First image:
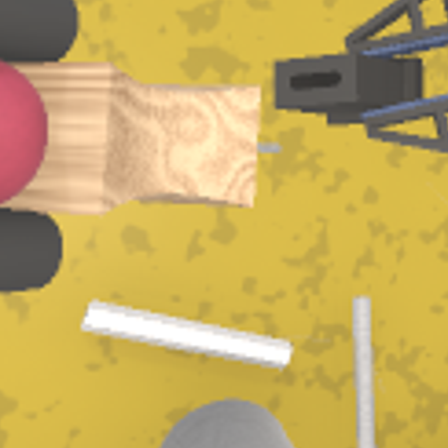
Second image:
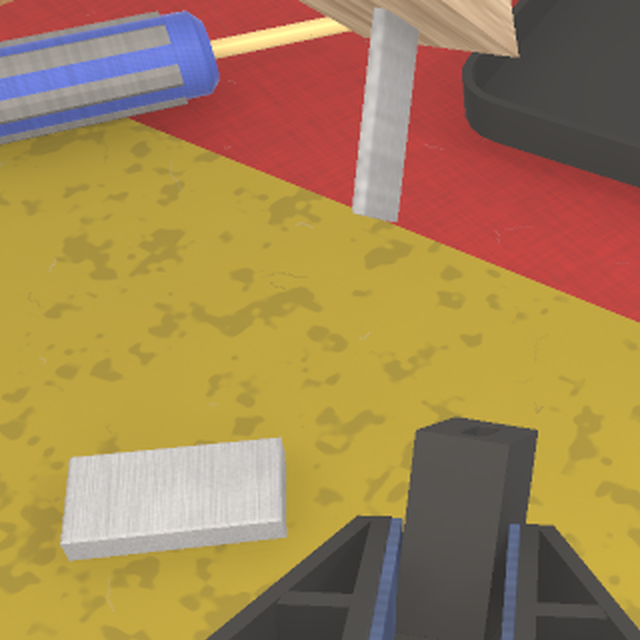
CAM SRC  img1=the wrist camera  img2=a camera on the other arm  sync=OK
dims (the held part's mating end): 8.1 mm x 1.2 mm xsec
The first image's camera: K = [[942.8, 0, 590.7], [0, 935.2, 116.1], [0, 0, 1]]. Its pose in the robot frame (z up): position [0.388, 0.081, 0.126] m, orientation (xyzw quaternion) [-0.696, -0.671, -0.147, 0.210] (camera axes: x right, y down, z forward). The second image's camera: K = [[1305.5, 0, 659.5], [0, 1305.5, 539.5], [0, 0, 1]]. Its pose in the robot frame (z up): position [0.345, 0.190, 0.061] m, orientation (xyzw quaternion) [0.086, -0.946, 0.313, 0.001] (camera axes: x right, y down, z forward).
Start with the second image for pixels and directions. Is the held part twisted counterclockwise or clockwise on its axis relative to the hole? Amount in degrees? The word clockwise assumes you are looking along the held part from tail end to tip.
6 degrees clockwise
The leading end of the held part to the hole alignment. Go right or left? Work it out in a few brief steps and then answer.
Tip at (375, 217), hole at (480, 429)
Gap along the axis ≈ 16.7 mm
Pushed straight in, it lands at (354, 409)
Its miss has a component of 128.4 px left
Scale that way ≈ 11.51 px/mm
Offset = 128.4 / 11.51 = 11.2 mm
Answer: Right
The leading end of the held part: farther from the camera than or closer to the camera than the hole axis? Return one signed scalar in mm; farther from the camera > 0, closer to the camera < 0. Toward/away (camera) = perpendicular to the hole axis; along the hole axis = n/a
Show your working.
The second image: tip at (375, 217), hole at (480, 429)
The first image: tip at (257, 147), hole at (314, 80)
Let g be the gap along the axis, d the offset away from the second image's camera, and s the offset to the right in the second image
s ≈ -11.1 mm
In the second image it looks 16.8 mm out along the axis: 0.99 g + 0.11 d + 0.01 s = 16.8
In the first image it looks 5.9 mm out along the axis: 0.52 g + 0.75 d + 0.41 s = 5.9
Solving: g = 16.8 mm, d = 2.3 mm
Answer: 2.3
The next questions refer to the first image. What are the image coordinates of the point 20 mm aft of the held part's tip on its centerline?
(161, 142)
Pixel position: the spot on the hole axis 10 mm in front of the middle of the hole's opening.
(279, 74)
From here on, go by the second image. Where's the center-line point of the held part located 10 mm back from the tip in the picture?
(388, 98)
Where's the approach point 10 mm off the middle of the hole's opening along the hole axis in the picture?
(495, 316)
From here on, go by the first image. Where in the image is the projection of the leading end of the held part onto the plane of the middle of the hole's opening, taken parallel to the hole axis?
(319, 150)
